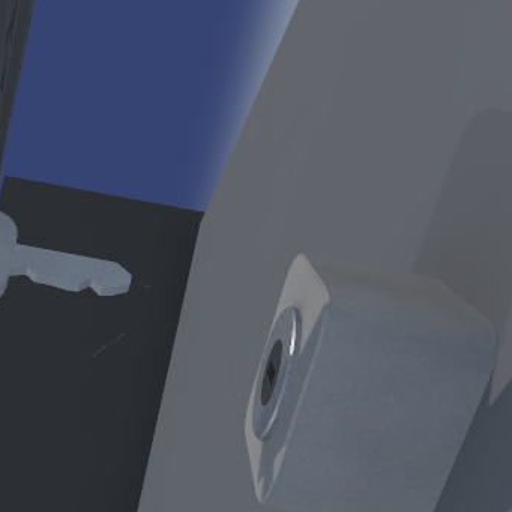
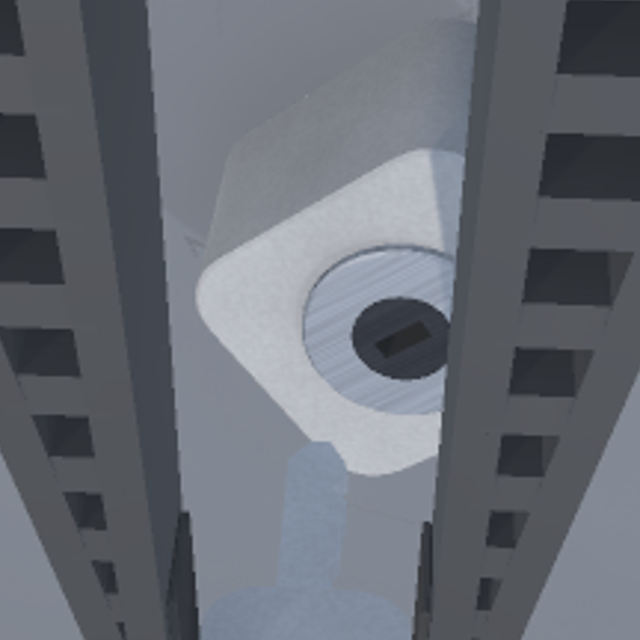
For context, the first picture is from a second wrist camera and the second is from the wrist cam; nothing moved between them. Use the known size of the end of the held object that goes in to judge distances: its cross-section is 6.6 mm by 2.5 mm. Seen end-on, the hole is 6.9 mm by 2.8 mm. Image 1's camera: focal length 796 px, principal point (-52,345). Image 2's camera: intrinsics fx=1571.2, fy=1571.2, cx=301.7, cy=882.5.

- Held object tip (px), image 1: (129,283)
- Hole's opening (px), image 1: (271,372)
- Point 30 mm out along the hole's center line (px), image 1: (108,336)
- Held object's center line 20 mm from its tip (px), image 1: (23,263)
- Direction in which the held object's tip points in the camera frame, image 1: [0.97, 0.20, -0.10]
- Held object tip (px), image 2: (320,450)
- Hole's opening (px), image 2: (403,339)
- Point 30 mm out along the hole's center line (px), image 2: (376,524)
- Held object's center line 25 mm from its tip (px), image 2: (307,621)
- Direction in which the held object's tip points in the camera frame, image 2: [0.06, -0.83, 0.55]
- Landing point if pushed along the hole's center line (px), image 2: (350,274)
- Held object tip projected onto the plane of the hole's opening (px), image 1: (289,316)
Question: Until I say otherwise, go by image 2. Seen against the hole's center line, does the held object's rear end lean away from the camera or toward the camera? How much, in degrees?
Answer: Toward, 4.2°
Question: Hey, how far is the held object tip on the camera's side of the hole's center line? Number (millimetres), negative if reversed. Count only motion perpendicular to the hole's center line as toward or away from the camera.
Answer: 8
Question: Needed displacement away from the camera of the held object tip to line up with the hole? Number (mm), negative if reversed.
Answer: 8
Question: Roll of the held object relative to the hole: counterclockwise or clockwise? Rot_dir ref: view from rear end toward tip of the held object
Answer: Clockwise
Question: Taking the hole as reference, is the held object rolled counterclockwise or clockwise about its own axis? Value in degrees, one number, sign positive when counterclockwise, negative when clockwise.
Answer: -36.8
